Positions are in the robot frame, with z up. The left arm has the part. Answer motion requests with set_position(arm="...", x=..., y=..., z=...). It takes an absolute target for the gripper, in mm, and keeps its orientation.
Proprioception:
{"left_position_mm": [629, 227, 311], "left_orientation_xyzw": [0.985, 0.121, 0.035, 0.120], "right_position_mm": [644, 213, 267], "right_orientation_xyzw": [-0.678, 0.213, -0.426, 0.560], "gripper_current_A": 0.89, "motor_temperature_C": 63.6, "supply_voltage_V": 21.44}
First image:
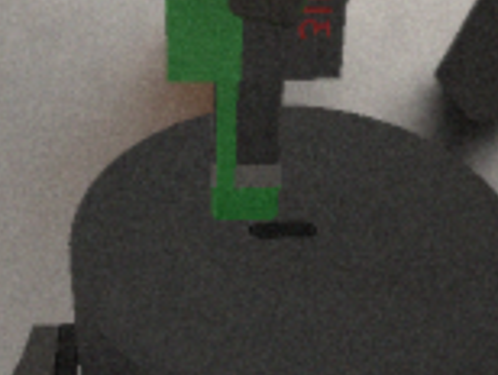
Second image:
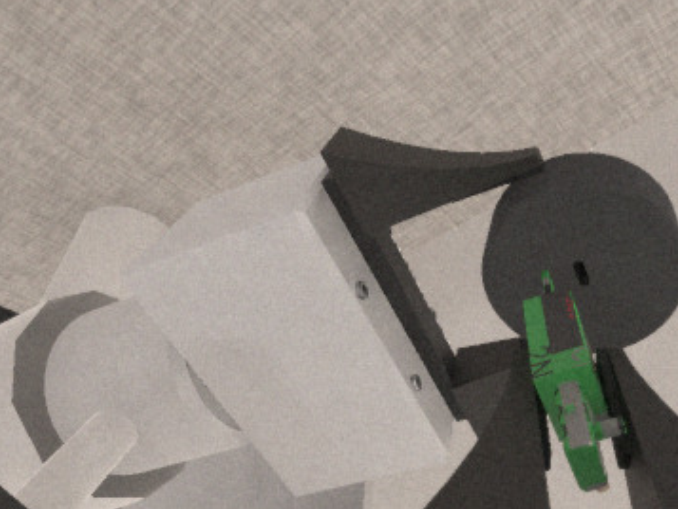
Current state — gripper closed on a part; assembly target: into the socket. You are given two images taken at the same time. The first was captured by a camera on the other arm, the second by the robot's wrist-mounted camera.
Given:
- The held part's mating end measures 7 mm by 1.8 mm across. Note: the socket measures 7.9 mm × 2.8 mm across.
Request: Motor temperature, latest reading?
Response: 63.6 C
